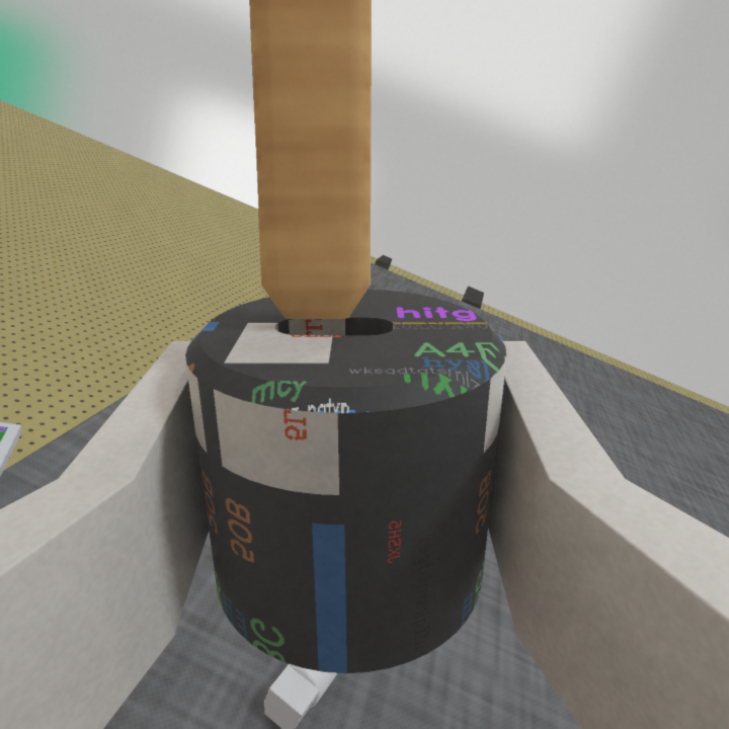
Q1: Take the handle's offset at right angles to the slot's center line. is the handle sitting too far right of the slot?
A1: no

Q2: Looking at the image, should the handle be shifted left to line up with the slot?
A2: No

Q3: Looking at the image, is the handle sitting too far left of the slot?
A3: Yes

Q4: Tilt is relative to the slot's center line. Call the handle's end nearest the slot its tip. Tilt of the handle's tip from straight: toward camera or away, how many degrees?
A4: Toward, 8.9°

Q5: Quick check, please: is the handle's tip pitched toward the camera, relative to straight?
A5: Yes
